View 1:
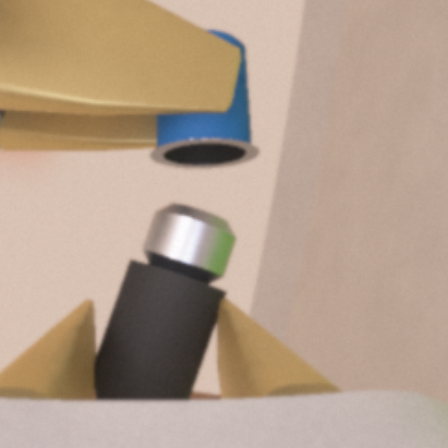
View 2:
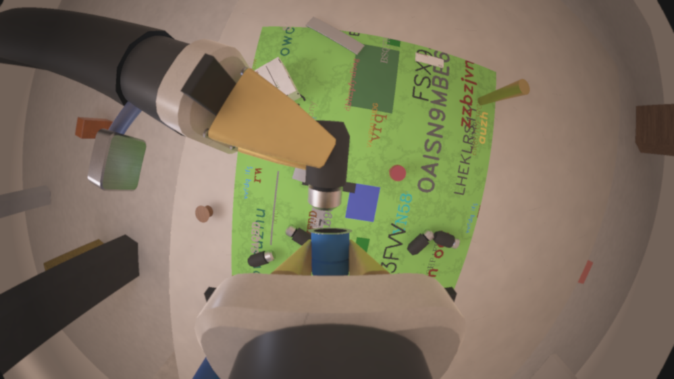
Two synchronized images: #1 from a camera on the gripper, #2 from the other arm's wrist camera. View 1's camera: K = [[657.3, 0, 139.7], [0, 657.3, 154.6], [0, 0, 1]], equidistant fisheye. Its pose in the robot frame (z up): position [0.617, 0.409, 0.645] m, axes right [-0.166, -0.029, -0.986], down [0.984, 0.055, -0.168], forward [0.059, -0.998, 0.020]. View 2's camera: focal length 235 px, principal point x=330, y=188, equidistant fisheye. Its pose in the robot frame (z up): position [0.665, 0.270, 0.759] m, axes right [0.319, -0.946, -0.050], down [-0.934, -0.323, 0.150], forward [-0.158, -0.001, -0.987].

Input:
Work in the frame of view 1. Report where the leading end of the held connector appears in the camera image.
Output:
x=199, y=213

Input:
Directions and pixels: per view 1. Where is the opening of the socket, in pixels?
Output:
x=204, y=154

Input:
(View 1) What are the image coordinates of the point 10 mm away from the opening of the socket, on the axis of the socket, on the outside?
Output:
x=206, y=198

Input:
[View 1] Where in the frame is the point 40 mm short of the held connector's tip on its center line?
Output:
x=137, y=391

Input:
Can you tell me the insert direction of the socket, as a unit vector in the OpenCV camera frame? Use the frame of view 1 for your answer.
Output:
[-0.01, -0.96, 0.27]

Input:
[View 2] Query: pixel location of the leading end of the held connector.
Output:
x=324, y=206

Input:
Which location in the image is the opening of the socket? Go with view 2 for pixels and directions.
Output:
x=330, y=230

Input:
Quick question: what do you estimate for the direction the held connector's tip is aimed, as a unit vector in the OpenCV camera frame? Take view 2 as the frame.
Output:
[-0.07, 0.95, 0.31]

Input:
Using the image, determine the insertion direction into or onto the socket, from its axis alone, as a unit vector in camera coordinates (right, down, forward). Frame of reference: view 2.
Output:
[0.00, 1.00, -0.03]

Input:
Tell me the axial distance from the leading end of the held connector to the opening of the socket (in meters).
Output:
0.014 m

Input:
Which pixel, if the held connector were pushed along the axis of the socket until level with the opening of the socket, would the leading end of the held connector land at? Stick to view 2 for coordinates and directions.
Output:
x=324, y=231

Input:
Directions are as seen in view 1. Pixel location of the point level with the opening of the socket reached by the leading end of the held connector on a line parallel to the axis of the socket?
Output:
x=197, y=150

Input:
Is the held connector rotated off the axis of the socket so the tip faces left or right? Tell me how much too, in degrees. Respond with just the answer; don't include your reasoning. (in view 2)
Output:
Left, 3°

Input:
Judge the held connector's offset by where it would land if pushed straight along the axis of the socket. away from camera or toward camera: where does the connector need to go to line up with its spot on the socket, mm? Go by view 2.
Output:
away from camera, 2 mm

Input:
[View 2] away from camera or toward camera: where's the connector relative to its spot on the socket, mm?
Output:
toward camera, 2 mm

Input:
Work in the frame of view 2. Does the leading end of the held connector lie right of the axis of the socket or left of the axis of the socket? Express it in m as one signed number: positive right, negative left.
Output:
-0.003

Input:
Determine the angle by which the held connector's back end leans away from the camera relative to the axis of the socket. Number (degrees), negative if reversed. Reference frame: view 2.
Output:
-20
